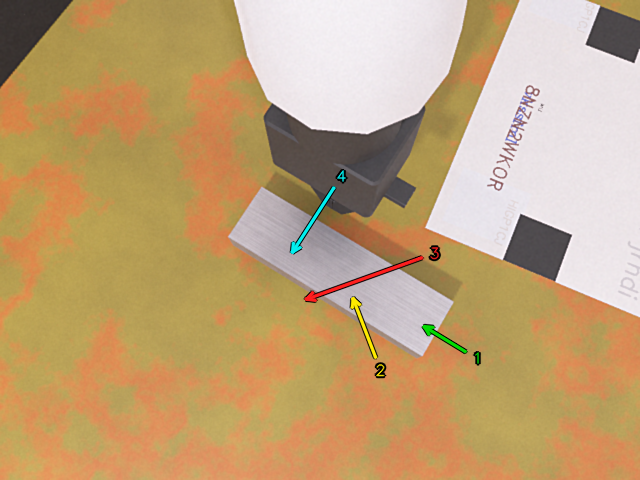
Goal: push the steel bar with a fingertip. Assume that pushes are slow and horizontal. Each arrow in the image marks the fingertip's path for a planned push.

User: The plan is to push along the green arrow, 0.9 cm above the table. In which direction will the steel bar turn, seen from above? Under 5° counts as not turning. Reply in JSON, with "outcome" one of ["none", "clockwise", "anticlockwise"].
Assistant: {"outcome": "none"}
